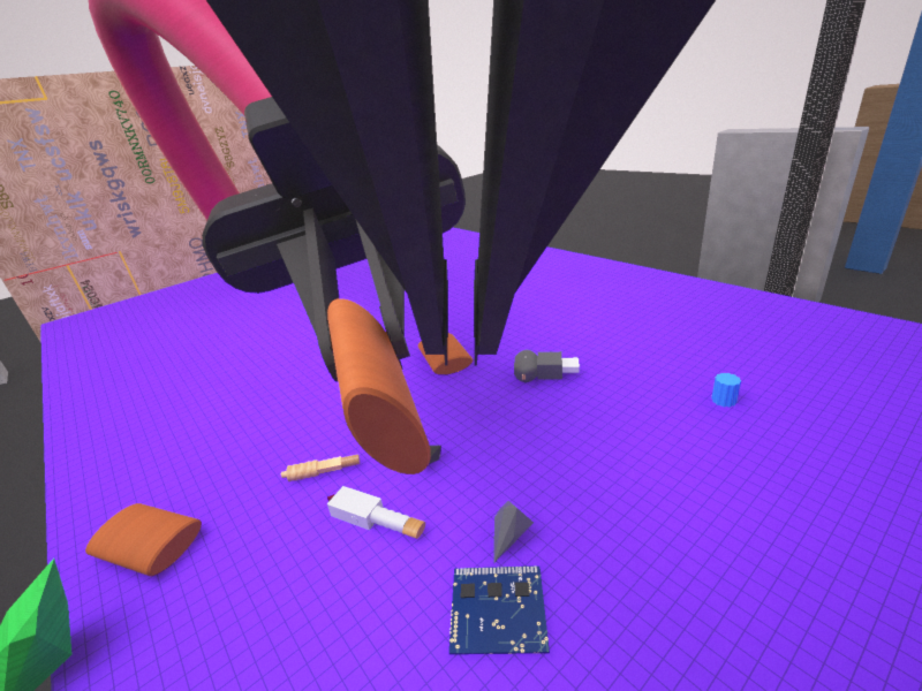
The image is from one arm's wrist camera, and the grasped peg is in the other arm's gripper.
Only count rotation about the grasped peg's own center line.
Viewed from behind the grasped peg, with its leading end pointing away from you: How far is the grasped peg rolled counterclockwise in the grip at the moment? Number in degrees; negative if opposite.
-11.8

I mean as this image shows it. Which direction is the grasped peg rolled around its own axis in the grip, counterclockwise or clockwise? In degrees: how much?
11.8° counterclockwise
